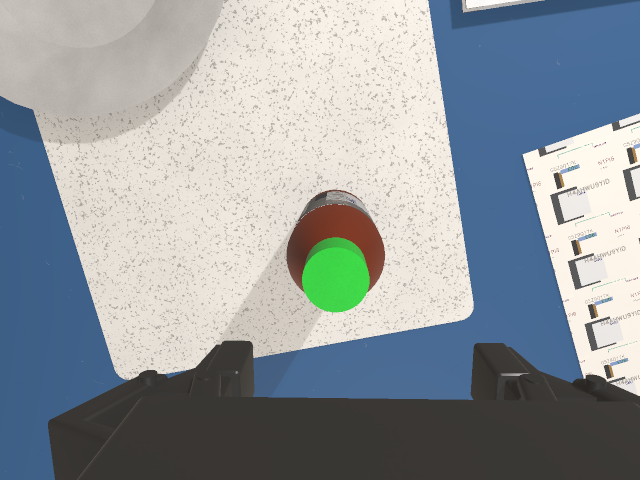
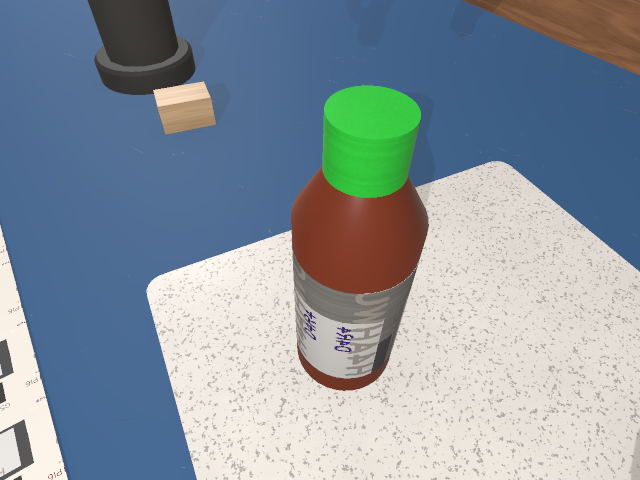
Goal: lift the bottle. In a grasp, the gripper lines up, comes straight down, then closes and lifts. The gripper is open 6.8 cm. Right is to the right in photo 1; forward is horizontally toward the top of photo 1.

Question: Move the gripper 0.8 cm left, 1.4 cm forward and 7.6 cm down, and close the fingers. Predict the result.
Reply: It's held firmly, and lifts cleanly.
